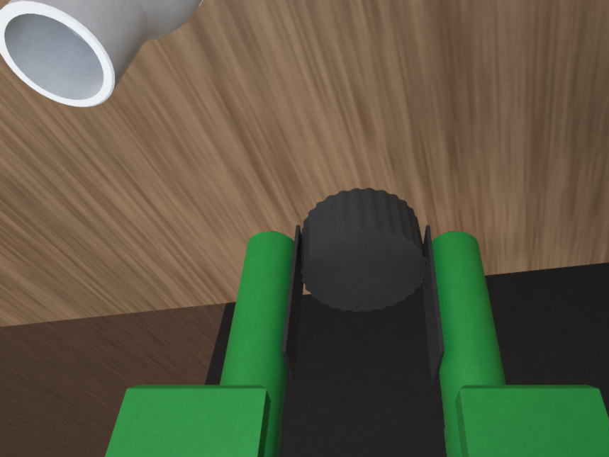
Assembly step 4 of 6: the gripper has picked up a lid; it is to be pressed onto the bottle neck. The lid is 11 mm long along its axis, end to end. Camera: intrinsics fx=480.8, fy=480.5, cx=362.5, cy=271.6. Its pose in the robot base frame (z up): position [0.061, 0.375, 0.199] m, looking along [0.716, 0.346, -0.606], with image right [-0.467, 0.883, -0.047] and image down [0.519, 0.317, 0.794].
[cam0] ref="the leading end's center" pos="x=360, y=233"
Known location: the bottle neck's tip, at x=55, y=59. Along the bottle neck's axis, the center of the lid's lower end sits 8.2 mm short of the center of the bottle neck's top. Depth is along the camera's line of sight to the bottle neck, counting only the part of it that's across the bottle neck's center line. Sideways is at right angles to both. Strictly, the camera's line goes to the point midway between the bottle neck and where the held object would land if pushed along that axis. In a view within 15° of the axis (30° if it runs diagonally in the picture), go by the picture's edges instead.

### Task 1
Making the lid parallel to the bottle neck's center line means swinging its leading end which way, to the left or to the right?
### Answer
right

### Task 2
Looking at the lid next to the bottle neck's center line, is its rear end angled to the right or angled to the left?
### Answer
right

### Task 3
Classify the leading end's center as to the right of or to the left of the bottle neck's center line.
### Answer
right

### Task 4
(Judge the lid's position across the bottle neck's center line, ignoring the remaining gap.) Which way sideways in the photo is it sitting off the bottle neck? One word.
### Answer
right

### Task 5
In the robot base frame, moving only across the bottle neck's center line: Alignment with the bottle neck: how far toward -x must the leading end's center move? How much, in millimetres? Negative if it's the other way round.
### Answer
3.9

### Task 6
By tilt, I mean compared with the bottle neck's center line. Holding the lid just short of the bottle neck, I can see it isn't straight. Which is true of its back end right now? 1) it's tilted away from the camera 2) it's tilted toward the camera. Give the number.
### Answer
2

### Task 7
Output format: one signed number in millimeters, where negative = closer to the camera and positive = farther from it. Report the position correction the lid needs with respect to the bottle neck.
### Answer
-5.1

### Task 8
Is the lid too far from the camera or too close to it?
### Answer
Too far from the camera, by 5.1 mm.

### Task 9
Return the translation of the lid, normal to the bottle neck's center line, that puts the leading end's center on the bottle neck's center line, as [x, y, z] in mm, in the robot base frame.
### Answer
[-3.9, -60.1, 0.0]

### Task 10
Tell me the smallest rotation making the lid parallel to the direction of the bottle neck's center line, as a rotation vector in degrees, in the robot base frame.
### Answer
[5, 6, 0]

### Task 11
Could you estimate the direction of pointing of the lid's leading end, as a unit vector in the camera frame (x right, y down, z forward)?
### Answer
[-0.07, -0.76, 0.65]

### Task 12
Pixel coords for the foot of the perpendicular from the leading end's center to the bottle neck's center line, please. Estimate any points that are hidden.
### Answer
x=33, y=87

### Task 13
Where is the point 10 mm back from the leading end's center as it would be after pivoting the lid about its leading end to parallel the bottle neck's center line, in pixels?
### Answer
x=357, y=272

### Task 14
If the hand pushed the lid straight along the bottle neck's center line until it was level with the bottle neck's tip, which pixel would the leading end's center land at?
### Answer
x=362, y=205

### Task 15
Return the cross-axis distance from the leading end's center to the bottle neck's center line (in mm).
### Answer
60.2 mm
